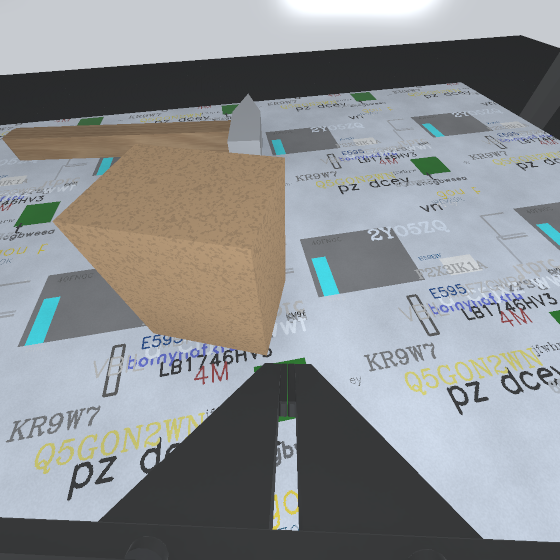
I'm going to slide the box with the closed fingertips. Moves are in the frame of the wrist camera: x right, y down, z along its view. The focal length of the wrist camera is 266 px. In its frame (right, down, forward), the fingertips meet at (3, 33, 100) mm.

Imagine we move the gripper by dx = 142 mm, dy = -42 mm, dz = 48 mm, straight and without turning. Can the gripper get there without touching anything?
Yes

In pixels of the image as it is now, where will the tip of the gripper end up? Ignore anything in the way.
(541, 264)

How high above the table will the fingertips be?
25 mm

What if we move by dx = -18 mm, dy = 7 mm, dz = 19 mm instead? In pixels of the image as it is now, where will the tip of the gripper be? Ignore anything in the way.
(246, 371)

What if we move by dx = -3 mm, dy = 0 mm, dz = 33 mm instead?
(279, 346)

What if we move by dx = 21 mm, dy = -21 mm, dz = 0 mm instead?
(344, 311)

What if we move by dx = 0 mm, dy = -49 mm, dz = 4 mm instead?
(287, 238)

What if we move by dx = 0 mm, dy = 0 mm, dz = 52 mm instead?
(285, 338)

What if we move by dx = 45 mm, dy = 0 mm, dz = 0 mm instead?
(406, 369)

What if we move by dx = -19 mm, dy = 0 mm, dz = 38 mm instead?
(249, 344)
